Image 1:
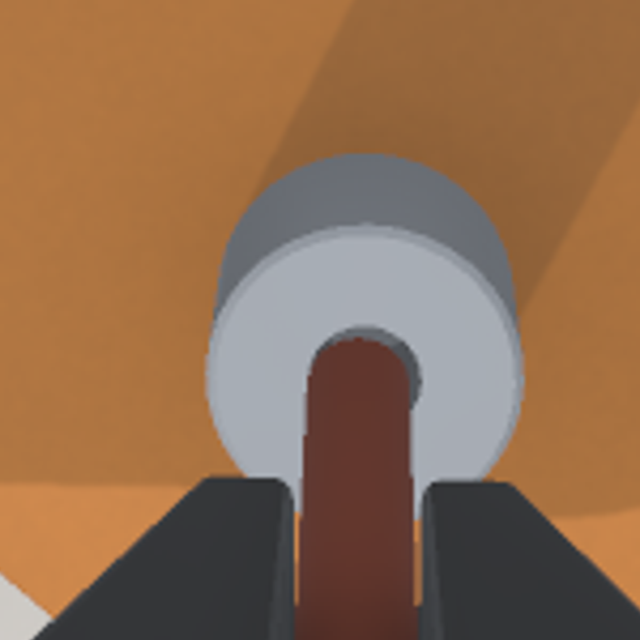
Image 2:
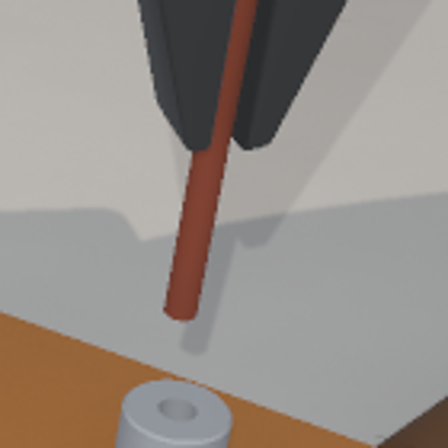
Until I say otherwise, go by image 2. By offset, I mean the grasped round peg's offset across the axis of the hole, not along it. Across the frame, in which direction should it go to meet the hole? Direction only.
right
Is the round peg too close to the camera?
No.
